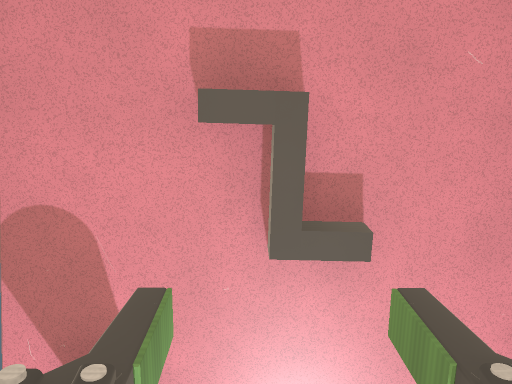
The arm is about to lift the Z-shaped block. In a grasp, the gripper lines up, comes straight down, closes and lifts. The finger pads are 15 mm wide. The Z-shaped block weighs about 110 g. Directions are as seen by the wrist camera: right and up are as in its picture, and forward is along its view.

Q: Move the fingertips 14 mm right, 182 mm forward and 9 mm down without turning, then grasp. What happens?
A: A finger hits the Z-shaped block on the way in.

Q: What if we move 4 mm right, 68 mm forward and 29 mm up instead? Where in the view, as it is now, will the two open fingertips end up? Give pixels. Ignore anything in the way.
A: (212, 205) and (350, 206)

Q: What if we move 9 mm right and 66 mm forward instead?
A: (221, 269) and (361, 269)
